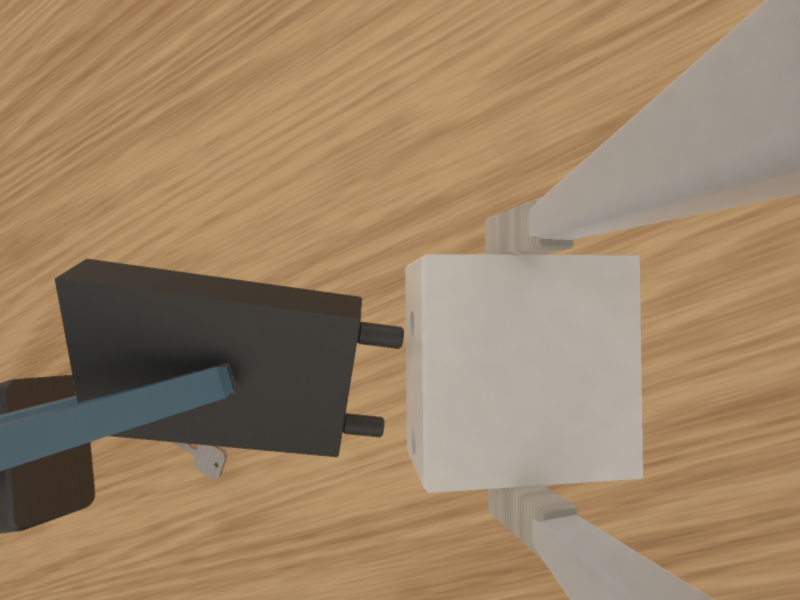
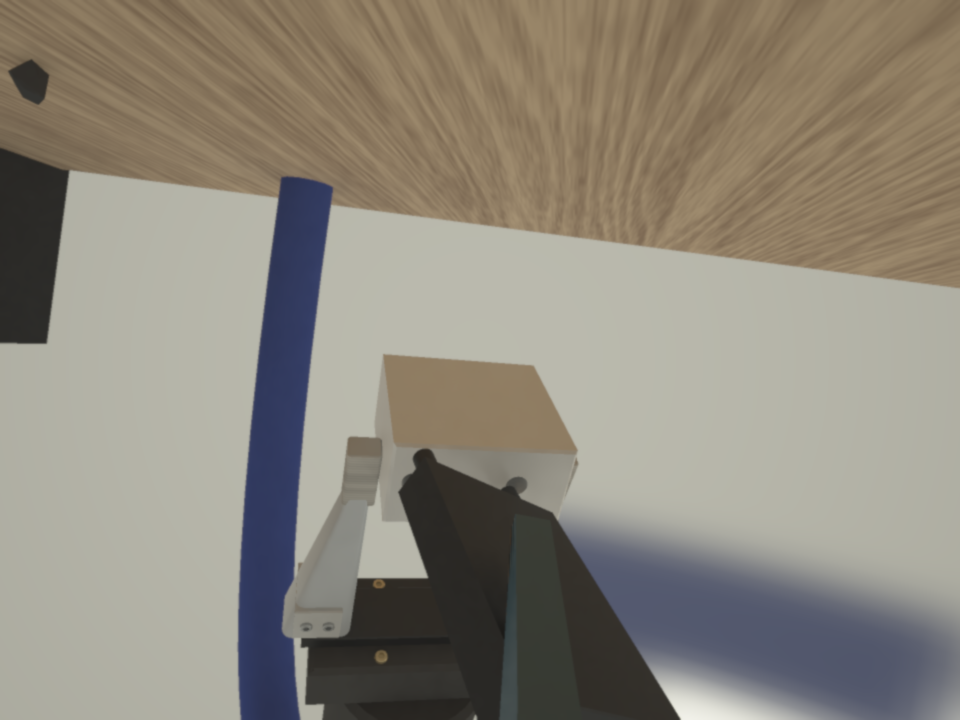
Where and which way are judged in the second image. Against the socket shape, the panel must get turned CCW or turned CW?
CCW

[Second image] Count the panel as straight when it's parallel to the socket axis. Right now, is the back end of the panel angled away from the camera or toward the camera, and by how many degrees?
Away from the camera, 3 degrees

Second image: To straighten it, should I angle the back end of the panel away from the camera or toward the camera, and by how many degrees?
Toward the camera, 3 degrees

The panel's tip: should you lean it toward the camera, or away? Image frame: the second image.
away

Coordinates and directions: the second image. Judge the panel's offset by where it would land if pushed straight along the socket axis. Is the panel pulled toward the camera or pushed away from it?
pulled

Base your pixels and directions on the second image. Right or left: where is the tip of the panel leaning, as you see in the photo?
left

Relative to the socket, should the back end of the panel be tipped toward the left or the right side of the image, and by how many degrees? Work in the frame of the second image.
Toward the left side, 8 degrees

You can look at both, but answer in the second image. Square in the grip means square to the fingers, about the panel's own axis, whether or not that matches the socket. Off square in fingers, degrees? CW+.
+28°

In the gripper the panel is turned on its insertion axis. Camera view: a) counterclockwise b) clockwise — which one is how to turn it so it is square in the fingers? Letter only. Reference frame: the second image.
a

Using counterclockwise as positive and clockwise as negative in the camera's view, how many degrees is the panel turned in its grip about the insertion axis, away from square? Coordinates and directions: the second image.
-28°
